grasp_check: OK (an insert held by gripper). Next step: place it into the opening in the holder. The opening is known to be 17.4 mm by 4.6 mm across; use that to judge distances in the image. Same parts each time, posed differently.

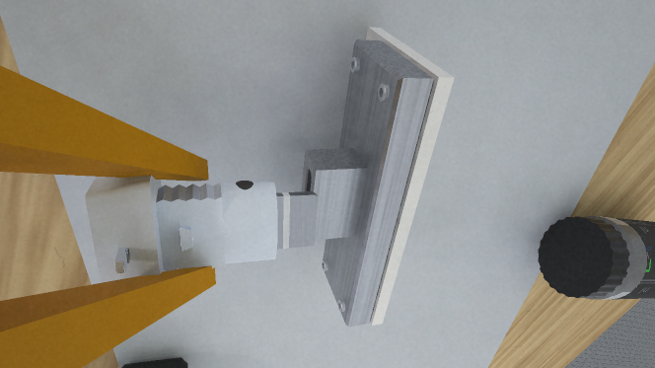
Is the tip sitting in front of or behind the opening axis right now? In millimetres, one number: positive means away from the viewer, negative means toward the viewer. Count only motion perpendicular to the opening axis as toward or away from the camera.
-8

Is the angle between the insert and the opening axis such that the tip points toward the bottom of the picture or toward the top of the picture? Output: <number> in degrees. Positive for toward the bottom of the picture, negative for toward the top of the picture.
+1

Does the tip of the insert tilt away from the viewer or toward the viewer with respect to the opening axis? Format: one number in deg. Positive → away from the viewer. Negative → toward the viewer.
-1

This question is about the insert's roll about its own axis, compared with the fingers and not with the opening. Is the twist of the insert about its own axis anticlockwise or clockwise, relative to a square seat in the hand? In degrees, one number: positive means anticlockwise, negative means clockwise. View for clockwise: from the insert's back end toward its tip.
-24

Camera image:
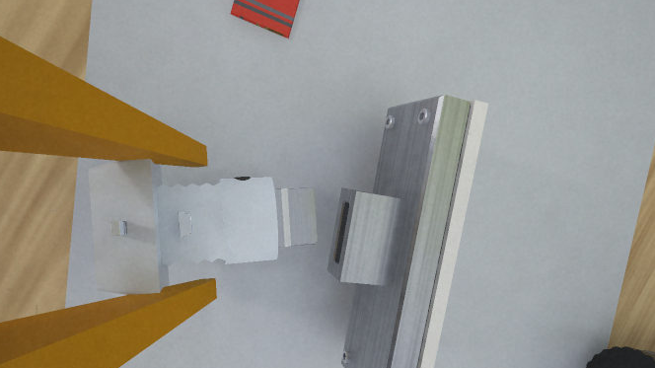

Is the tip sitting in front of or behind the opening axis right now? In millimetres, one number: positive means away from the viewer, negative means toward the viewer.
+3

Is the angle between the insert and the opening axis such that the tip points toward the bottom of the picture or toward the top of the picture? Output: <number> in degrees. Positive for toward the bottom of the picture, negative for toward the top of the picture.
-11

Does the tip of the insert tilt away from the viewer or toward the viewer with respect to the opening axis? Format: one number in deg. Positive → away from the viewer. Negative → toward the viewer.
-2

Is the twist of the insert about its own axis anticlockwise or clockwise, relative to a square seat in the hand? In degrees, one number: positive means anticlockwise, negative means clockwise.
0

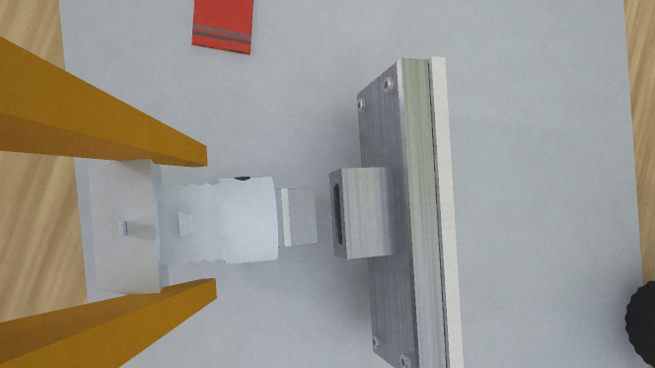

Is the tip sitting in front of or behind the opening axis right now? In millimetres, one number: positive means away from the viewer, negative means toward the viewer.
0

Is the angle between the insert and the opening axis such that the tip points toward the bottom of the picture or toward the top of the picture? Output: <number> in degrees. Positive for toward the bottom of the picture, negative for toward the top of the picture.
0

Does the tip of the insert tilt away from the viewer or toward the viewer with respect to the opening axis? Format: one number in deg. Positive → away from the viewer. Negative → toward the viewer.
0

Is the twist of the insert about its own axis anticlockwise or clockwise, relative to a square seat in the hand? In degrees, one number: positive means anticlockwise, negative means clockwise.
0
